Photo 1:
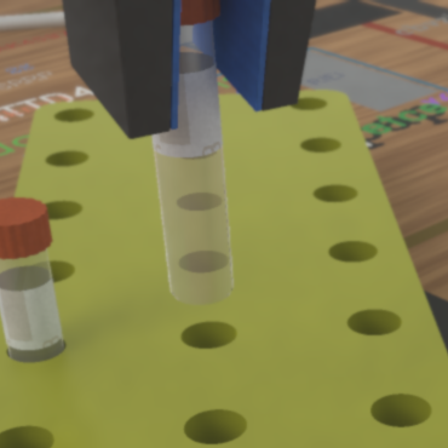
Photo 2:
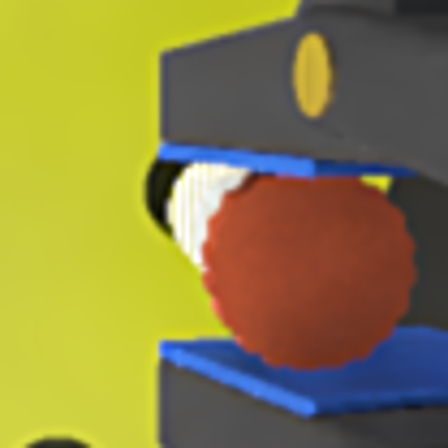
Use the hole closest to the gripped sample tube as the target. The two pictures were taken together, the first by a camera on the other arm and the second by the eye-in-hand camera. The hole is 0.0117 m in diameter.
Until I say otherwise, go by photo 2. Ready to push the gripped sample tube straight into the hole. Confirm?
Yes. It's lined up and straight, so guide it straight in.
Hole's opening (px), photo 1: (215, 426)
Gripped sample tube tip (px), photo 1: (202, 291)
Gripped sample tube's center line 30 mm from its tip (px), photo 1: (185, 123)
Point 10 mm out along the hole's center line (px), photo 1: (210, 380)
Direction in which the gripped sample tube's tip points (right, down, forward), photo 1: [-0.01, 0.83, 0.56]
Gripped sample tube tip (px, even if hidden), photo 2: (228, 209)
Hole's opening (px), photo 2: (199, 190)
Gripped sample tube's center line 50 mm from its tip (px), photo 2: (305, 262)
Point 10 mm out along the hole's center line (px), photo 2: (207, 196)
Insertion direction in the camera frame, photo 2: [-0.16, 0.00, 0.99]
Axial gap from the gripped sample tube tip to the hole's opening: 28.2 mm
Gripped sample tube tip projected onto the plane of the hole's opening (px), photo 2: (201, 190)
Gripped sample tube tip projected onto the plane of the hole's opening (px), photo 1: (216, 427)
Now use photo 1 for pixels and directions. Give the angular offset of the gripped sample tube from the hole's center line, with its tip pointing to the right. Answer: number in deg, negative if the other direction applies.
0
